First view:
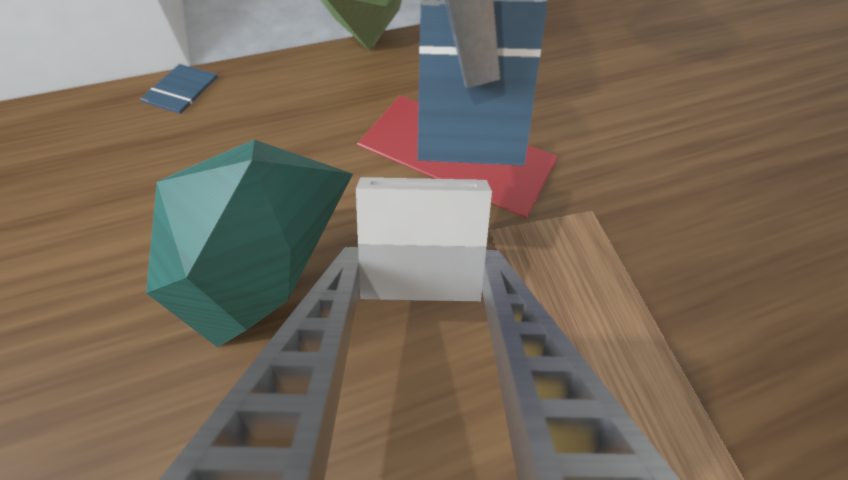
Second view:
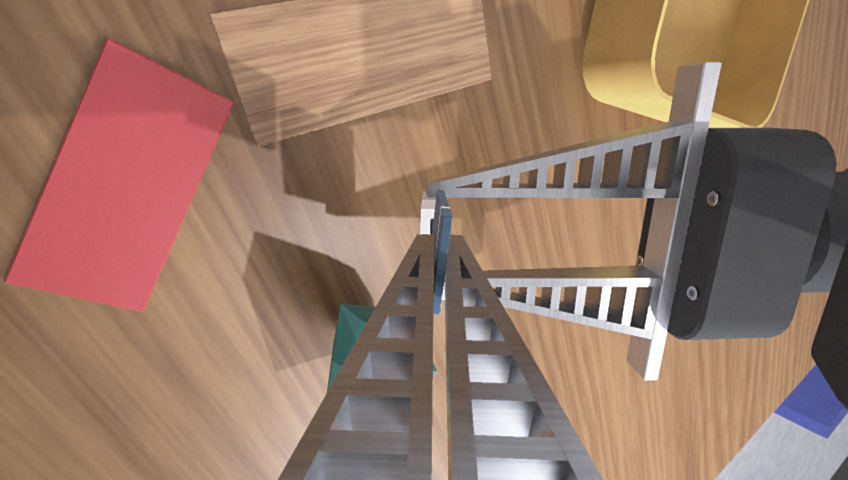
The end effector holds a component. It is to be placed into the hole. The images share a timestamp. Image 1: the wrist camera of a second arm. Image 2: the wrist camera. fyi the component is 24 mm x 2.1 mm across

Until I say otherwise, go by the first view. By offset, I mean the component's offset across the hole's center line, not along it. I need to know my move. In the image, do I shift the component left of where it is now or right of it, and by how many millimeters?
Left of it, 10.4 mm
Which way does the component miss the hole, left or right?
right
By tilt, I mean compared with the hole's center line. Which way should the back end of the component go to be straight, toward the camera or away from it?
Away from the camera, by 2°.
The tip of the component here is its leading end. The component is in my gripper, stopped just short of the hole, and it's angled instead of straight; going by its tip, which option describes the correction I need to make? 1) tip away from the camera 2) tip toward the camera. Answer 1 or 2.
2
